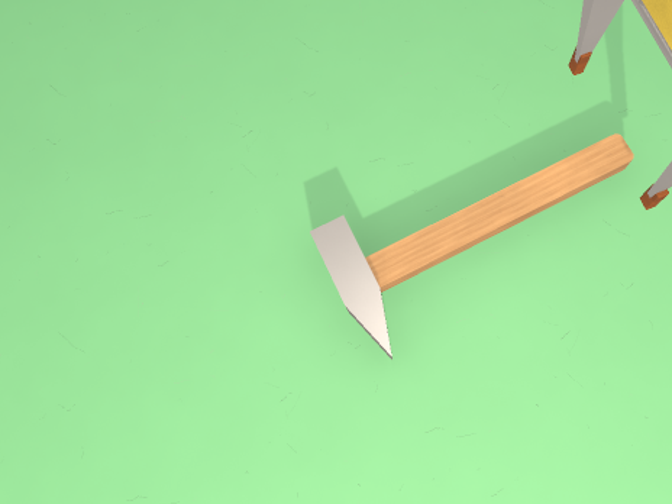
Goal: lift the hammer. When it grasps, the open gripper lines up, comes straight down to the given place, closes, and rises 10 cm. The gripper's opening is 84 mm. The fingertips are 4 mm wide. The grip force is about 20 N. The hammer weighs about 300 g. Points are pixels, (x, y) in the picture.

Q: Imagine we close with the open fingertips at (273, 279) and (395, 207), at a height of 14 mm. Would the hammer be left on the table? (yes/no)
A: no
